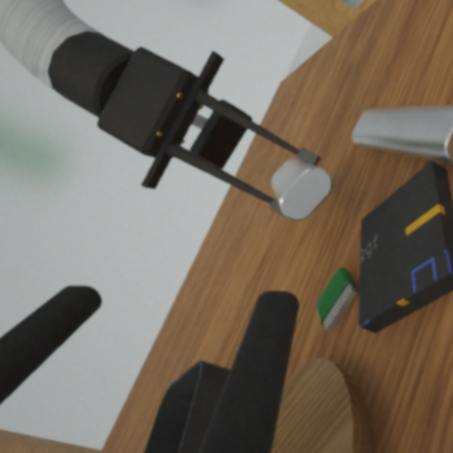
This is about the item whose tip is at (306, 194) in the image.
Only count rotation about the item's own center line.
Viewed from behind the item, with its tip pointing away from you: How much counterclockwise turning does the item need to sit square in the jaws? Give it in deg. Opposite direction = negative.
-15

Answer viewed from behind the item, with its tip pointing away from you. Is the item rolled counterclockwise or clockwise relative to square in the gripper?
Counterclockwise

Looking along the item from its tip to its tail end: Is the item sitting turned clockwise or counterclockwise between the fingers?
Clockwise
